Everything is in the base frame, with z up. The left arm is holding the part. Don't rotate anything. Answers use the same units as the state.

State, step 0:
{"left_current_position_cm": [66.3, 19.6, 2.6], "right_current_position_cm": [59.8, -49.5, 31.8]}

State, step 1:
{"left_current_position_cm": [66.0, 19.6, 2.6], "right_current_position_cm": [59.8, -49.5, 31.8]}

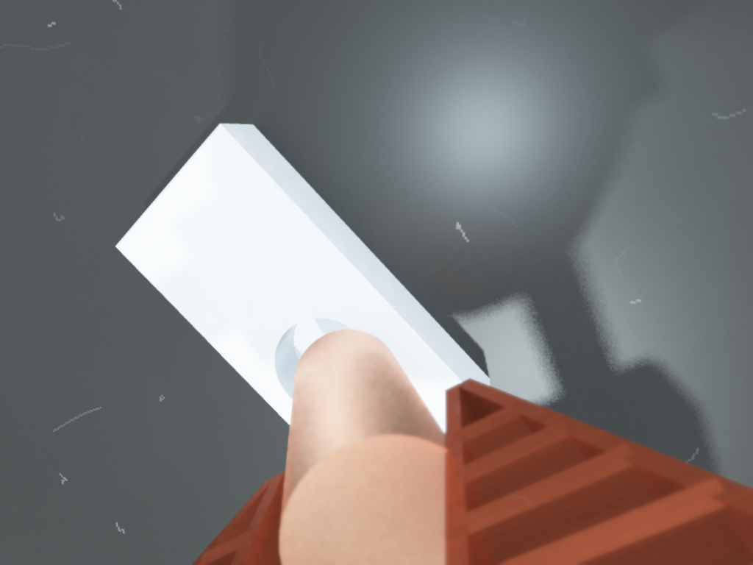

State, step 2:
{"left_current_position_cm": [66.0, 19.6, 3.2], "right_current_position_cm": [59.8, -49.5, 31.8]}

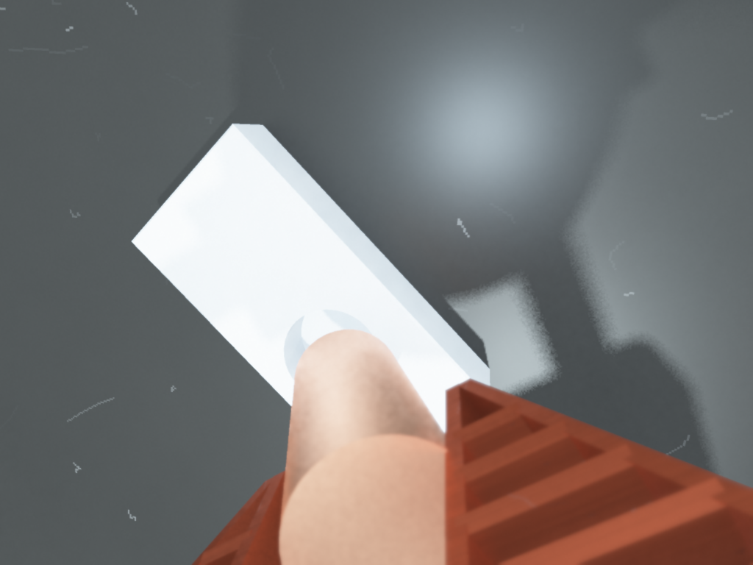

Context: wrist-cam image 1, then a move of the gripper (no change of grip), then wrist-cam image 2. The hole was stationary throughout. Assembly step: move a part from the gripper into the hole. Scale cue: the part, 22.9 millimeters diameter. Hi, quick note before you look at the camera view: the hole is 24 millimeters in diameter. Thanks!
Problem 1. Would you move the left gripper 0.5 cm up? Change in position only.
[0.0, 0.0, 0.5]
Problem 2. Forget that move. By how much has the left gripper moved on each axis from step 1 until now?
[0.0, 0.0, 0.6]
